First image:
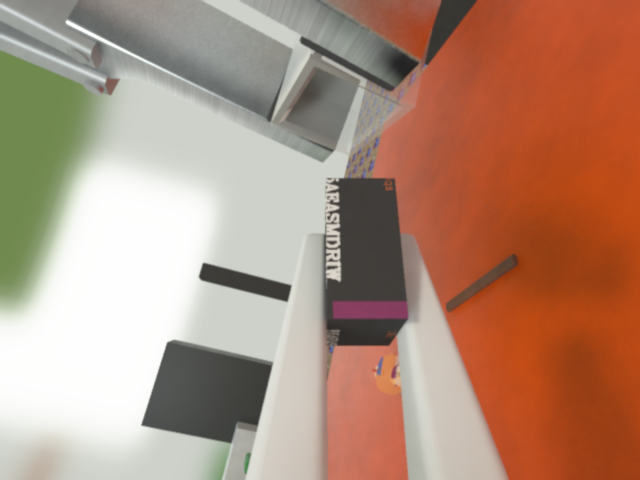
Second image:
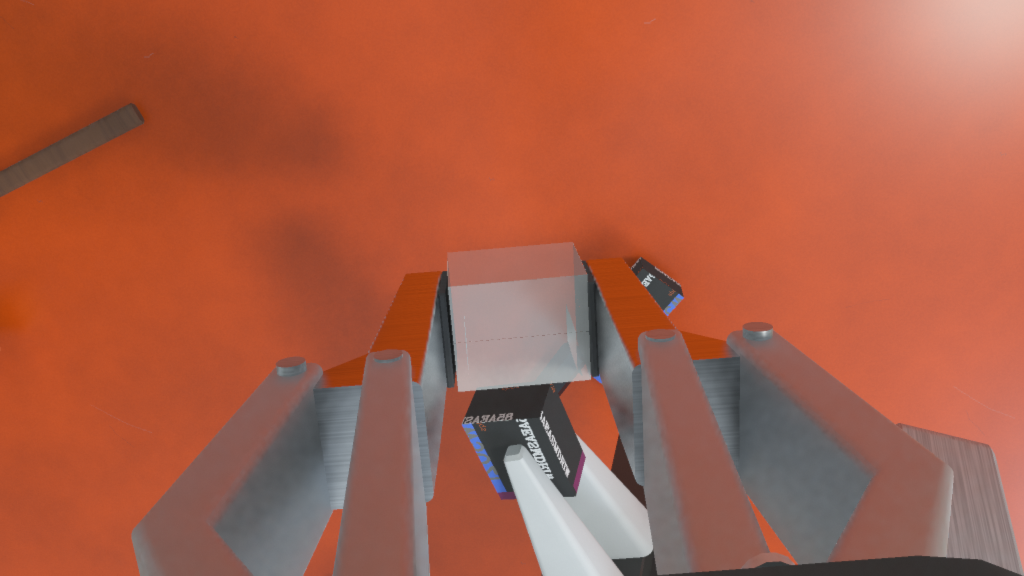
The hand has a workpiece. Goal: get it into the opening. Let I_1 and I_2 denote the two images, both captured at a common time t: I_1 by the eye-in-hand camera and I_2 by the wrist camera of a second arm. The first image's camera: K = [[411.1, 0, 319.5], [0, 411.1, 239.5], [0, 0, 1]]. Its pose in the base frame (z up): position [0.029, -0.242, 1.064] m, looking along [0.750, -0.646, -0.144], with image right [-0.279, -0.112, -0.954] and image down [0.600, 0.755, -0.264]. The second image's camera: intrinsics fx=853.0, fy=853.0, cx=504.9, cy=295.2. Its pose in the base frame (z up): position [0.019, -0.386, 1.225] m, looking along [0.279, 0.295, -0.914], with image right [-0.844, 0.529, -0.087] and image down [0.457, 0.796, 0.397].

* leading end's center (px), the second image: (506, 401)

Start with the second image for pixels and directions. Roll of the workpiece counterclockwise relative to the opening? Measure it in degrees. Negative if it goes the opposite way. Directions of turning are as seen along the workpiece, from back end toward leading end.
22

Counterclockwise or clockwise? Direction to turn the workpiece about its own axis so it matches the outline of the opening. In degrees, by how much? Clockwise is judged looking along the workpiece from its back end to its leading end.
clockwise, 22 degrees
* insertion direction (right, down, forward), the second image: [-0.07, -0.92, -0.38]
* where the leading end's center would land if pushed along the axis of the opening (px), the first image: (371, 141)
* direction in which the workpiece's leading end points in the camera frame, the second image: [-0.35, -0.79, -0.50]
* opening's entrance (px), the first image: (333, 116)
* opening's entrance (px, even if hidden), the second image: (520, 363)
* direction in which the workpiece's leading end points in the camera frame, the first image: [0.00, -0.90, 0.44]
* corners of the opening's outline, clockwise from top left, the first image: (317, 71), (396, 107), (345, 149), (283, 124)
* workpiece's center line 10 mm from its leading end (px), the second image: (521, 431)

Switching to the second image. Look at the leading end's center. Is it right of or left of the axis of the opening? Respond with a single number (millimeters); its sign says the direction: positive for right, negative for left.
-4
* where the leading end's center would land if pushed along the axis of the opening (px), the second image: (502, 344)

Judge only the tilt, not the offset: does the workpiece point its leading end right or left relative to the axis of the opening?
left

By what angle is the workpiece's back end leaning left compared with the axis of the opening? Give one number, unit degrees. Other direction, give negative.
-17
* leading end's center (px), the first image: (356, 206)

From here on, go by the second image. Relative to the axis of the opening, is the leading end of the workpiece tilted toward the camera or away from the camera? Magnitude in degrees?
toward, 9 degrees

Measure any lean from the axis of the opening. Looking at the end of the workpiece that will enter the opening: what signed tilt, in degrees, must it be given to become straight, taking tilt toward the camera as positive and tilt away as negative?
-9°
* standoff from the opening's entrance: 15 mm

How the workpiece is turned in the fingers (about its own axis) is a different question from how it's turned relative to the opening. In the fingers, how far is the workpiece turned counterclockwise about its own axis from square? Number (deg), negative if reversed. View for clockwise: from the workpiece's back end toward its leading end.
0
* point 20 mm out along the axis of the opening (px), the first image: (309, 207)
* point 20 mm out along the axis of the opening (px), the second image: (525, 440)

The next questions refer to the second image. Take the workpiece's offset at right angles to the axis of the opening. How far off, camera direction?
10 mm too far from the camera.

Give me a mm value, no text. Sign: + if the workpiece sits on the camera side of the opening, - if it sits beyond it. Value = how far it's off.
-10
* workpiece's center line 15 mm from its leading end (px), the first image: (359, 272)
